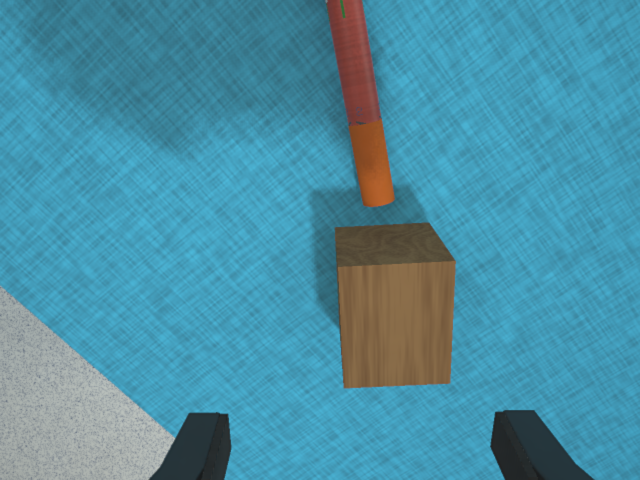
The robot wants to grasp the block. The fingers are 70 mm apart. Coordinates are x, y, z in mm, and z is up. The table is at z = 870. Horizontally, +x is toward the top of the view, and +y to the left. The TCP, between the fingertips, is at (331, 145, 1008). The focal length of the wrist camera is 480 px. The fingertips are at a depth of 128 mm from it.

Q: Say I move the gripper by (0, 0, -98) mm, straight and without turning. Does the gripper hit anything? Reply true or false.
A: true

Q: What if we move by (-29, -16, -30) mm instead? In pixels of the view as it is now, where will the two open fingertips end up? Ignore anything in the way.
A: (297, 434) and (499, 433)

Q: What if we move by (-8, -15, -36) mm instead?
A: (294, 373) and (497, 372)

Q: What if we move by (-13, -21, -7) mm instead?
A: (308, 448) and (548, 446)

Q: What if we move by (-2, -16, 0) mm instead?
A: (290, 437) and (550, 435)

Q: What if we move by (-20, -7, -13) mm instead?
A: (264, 453) and (492, 451)

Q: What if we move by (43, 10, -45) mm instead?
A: (214, 223) and (429, 221)
